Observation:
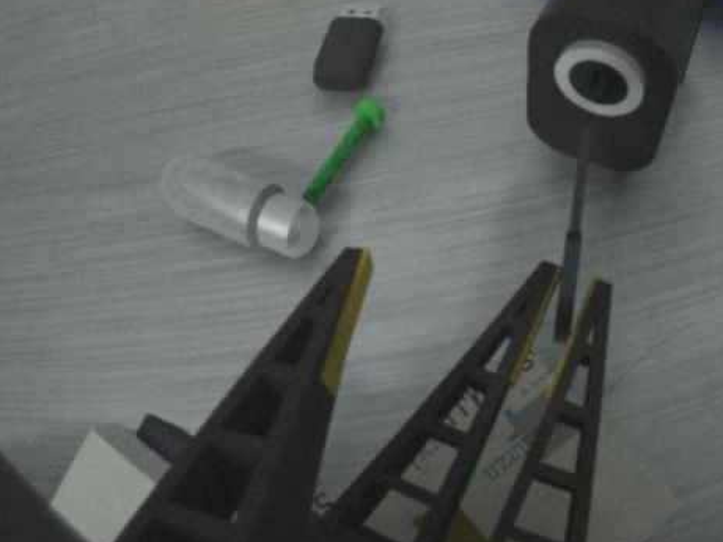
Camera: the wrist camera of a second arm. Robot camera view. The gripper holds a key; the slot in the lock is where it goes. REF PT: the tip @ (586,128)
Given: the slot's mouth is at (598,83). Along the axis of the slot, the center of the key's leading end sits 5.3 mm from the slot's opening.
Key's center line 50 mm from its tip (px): (561,335)
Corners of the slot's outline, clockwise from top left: (593,67), (606,71), (602,98), (589,94)
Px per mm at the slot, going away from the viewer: 2.8
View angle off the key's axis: 61°
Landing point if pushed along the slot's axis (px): (593,112)
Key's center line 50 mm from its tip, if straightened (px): (505,312)
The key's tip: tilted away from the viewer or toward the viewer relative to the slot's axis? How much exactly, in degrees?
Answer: Toward, 7°
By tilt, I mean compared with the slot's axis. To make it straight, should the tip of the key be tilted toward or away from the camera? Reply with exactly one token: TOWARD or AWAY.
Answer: AWAY
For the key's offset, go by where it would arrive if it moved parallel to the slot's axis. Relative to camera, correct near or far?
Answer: Near
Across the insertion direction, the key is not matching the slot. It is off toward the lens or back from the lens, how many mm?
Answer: Back from the lens, 10.8 mm.
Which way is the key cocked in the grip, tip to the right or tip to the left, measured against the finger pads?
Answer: Left
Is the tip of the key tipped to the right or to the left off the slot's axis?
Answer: Left
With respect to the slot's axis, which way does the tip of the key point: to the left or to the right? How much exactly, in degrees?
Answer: Left, 15°
